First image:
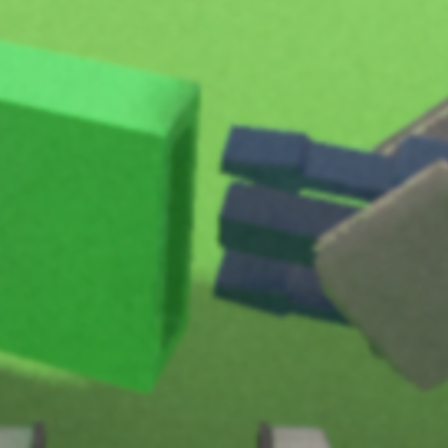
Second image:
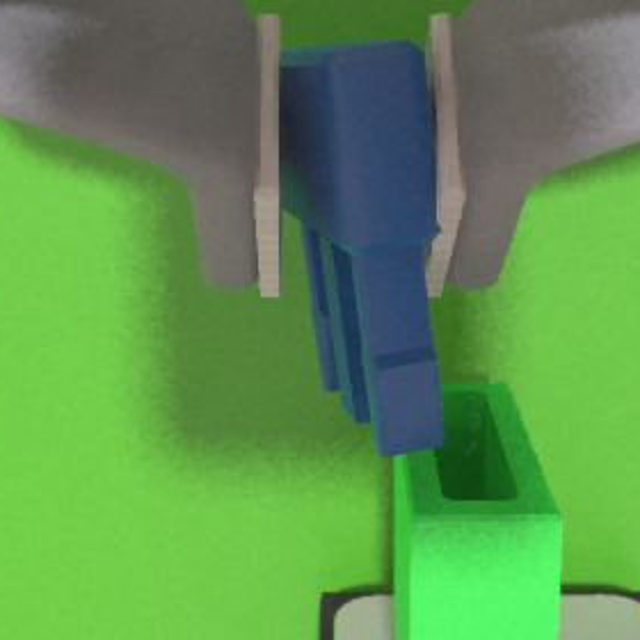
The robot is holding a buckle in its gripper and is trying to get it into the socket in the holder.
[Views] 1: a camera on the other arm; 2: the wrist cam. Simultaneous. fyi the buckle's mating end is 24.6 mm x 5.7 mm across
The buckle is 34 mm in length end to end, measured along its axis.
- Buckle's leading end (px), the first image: (221, 212)
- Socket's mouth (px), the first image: (176, 238)
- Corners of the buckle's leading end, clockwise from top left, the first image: (231, 122), (223, 261), (212, 299), (219, 158)
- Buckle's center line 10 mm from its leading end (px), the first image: (310, 231)
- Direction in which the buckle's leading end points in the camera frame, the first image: [-0.97, -0.15, 0.21]
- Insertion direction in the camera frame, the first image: [-0.93, -0.15, 0.33]
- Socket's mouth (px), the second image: (466, 439)
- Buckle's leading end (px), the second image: (378, 412)
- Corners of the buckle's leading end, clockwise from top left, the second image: (321, 386), (375, 375), (446, 444), (382, 458)
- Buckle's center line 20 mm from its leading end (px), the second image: (351, 204)
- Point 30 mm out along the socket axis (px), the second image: (470, 118)
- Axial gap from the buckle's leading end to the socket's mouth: 2.4 mm
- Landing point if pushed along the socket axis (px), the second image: (378, 436)
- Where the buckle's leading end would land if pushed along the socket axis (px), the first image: (201, 207)
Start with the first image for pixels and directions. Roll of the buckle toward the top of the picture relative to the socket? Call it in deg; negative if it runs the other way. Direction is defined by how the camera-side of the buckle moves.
-15
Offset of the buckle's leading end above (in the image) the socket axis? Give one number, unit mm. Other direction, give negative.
3.8
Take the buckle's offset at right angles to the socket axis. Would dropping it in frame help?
Yes
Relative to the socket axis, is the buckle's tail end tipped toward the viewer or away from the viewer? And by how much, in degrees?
Away, 7°
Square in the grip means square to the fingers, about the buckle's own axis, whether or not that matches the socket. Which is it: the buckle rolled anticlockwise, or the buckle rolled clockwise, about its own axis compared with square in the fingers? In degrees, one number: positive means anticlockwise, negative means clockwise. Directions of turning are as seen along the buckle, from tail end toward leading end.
12
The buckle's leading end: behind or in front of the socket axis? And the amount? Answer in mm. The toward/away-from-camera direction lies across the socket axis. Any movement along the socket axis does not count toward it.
Behind, 7.3 mm
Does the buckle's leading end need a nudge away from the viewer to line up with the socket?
No
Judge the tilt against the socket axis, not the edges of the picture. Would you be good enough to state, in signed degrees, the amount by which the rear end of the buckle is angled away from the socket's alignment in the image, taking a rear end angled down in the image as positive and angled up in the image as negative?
-2°
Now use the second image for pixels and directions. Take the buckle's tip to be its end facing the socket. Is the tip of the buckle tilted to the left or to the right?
The tip is tilted to the right.
